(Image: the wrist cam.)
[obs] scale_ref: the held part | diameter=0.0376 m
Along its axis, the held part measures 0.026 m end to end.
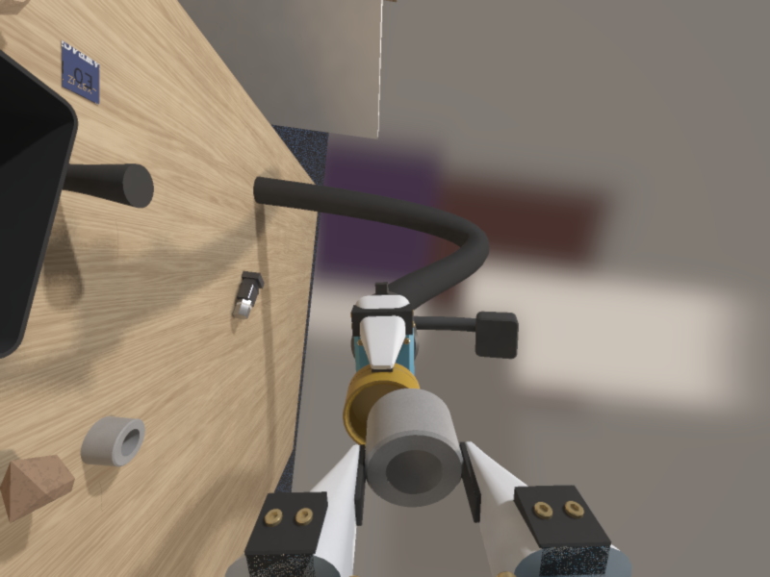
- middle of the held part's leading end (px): [409, 423]
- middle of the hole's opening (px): [383, 417]
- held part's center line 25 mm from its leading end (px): [414, 471]
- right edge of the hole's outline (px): [418, 416]
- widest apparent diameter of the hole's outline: 69 px
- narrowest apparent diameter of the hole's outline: 61 px
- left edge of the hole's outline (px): [349, 418]

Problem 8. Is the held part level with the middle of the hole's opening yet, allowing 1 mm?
no
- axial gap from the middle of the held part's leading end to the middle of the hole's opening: 29 mm
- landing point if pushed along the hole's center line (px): [405, 389]

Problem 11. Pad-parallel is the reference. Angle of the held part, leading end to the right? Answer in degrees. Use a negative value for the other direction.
-1

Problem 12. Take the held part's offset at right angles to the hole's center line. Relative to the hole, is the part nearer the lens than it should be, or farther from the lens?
Nearer

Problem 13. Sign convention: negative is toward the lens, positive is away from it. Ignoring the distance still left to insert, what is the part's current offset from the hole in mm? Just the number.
-16

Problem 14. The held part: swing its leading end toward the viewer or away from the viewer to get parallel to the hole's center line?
away

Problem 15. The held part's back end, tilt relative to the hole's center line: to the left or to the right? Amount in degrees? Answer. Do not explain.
right, 1 deg
